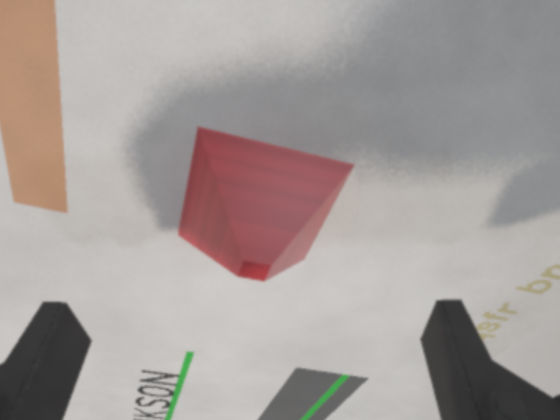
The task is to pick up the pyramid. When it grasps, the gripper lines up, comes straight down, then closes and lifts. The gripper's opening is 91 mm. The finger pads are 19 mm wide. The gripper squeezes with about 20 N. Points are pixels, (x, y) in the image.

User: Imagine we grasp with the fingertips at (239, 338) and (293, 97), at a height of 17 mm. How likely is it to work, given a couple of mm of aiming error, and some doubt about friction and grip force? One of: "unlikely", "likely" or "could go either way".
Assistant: could go either way
